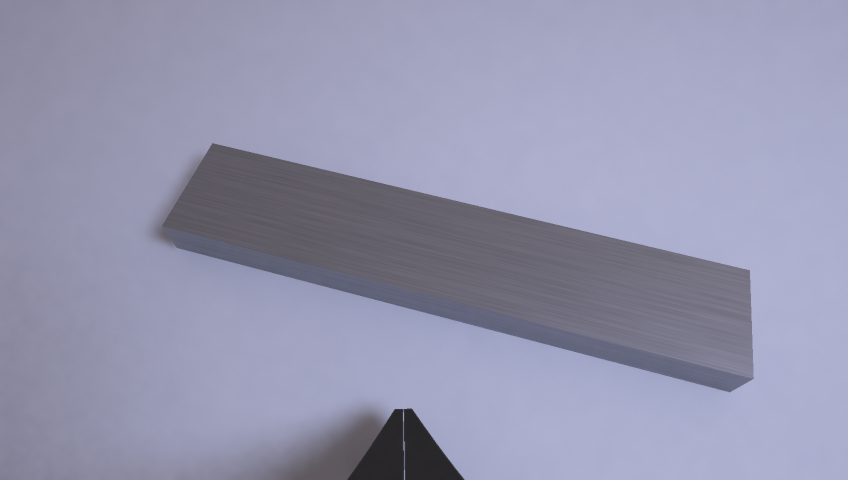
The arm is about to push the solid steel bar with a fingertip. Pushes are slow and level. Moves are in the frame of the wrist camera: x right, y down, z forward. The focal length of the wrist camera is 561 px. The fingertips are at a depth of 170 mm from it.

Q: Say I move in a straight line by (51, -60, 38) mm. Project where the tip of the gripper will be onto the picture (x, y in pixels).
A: (545, 231)

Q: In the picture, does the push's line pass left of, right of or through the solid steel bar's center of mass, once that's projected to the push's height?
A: Right of it

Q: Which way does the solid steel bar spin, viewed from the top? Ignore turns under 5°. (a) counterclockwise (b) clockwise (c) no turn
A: a
